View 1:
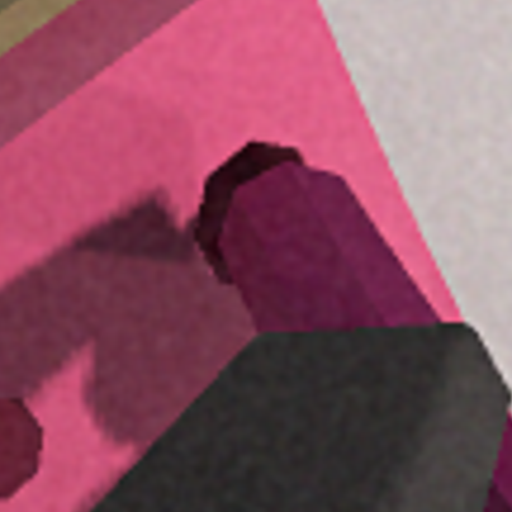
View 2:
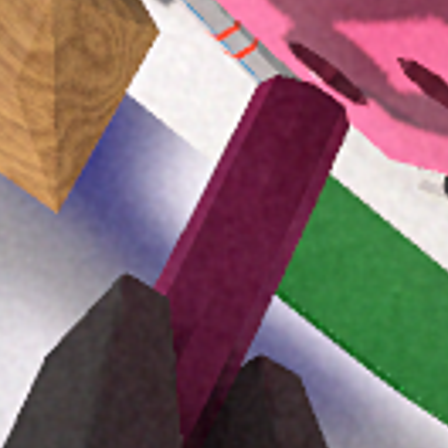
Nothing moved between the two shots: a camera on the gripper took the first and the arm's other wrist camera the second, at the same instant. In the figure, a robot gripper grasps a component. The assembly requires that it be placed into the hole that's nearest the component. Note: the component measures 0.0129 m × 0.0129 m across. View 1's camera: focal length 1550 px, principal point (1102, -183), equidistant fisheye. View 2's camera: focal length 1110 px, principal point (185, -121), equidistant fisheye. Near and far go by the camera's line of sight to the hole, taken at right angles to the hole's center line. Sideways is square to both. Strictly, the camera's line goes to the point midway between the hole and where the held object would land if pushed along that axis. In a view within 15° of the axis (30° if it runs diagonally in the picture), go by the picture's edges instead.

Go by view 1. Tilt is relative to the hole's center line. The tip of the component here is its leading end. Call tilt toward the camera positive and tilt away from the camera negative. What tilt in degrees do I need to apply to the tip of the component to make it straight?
+16.9°
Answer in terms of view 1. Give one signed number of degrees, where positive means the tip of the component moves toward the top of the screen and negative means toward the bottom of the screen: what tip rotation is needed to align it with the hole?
-14.9
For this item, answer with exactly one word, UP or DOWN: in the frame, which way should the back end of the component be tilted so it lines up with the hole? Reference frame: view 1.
UP
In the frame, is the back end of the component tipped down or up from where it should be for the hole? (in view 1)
down
